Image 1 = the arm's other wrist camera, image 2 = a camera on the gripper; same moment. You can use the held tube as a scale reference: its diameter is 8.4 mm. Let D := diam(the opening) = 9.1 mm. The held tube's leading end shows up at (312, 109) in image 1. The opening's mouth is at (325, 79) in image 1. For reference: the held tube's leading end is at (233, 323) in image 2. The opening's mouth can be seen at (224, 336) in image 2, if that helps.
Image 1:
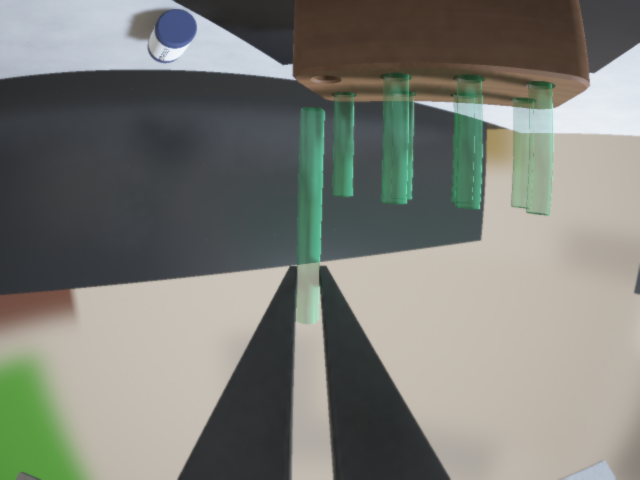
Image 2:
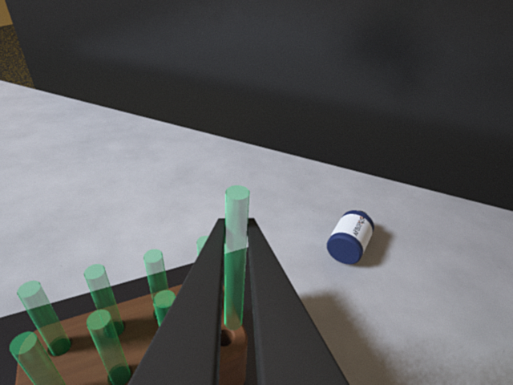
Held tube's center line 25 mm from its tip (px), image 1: (310, 179)
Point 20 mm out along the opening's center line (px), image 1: (325, 134)
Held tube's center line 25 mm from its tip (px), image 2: (234, 289)
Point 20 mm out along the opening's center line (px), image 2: (223, 312)
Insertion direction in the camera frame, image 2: [-0.03, 0.80, 0.59]
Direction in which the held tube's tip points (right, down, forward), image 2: [-0.05, 0.80, 0.59]
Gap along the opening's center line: 11 mm
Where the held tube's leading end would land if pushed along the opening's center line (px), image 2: (233, 335)
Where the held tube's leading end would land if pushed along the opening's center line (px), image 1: (313, 79)
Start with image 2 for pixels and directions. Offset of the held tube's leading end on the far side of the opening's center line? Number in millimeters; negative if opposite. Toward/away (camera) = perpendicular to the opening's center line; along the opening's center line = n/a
0
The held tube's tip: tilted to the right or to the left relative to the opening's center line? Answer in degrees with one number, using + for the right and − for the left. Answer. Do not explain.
-1
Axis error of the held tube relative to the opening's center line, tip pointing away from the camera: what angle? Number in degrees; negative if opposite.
0
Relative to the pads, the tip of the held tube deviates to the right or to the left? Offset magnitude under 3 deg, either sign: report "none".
none
